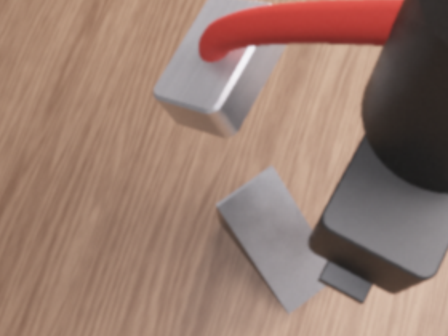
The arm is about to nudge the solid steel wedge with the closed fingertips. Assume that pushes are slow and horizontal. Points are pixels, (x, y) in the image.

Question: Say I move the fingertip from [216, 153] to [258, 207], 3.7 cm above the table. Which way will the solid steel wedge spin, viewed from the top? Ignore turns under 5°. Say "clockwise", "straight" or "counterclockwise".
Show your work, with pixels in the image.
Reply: In the image, it goes mostly down.
The center of mass is at [269, 230]. Projected to the push's height, it's at [270, 222].
The push's line passes through the center of mass.
Pushing down, through the center of mass, slides it with almost no turn.
Answer: straight
